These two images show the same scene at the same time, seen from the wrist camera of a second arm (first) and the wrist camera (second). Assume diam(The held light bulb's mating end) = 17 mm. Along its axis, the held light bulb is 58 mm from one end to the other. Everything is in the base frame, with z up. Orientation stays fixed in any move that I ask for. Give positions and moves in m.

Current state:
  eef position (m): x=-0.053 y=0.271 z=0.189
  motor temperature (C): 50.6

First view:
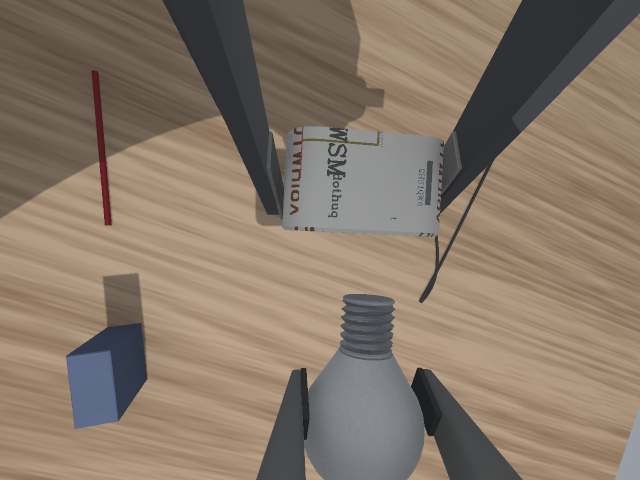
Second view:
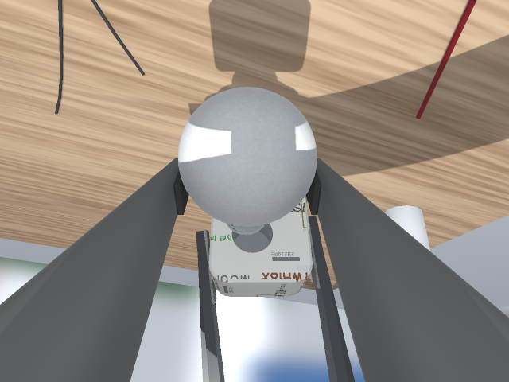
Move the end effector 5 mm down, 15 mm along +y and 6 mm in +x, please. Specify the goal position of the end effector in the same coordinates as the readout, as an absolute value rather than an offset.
x=-0.047 y=0.286 z=0.184

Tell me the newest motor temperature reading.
50.6 C
